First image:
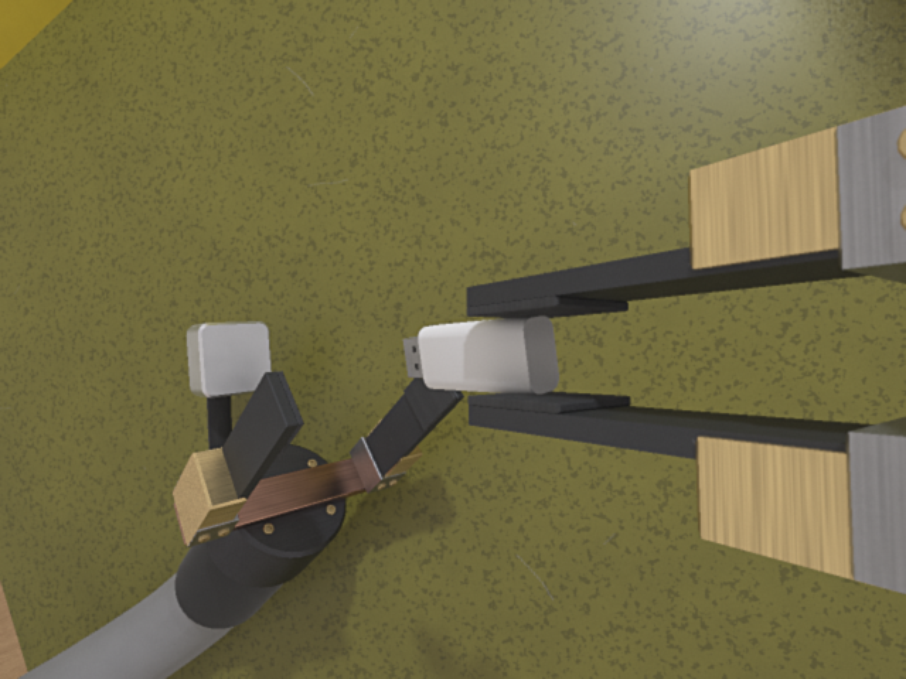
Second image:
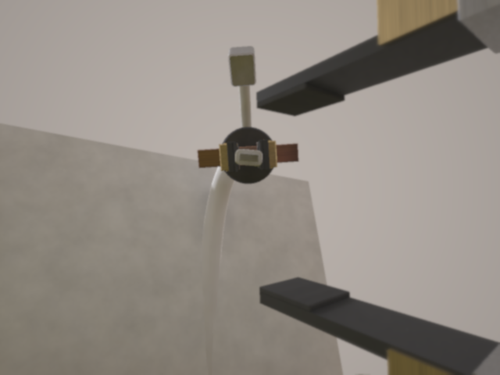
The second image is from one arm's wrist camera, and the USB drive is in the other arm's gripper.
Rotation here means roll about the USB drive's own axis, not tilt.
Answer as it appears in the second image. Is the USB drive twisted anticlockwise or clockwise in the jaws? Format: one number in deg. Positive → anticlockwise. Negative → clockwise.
-9
